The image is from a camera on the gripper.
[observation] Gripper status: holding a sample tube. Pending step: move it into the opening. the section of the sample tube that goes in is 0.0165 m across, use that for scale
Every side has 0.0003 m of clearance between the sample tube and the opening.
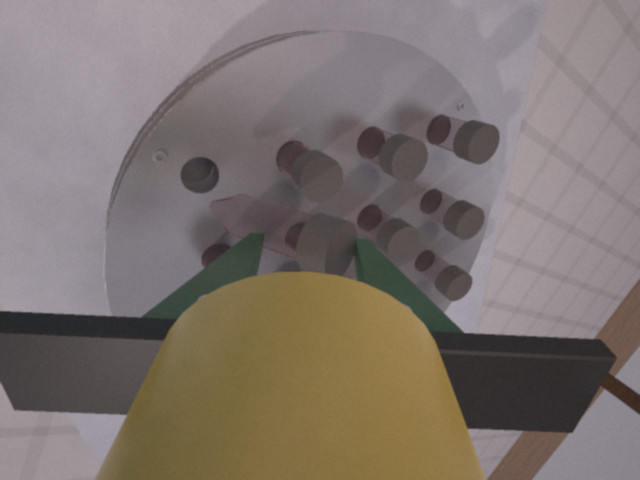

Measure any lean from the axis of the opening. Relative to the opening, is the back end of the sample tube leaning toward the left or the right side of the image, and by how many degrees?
Toward the right side, 29 degrees
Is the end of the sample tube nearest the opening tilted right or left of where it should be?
left
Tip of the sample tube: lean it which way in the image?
Right
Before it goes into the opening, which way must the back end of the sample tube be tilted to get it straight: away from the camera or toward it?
The back end must be tilted 11° toward the camera.
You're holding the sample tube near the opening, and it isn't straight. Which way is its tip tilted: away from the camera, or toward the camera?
toward
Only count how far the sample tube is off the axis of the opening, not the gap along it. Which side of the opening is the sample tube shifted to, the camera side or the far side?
The far side, 4 mm.
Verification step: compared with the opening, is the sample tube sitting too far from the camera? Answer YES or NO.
YES
